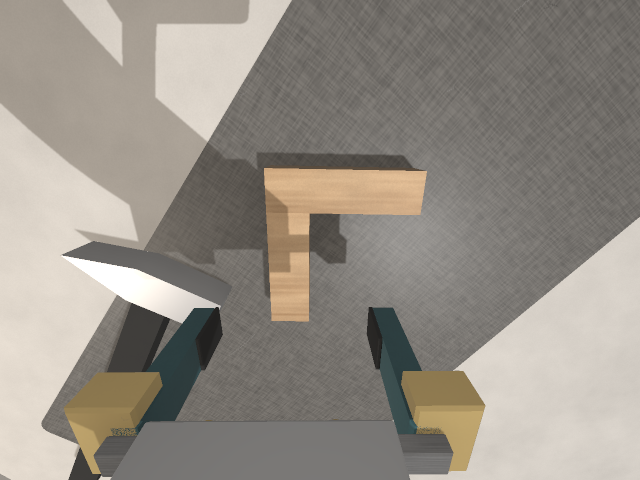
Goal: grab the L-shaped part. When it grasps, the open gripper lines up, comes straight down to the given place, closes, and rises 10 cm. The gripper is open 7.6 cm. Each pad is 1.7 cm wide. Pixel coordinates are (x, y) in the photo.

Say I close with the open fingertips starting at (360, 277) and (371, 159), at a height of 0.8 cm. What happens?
It's held firmly, and lifts cleanly.
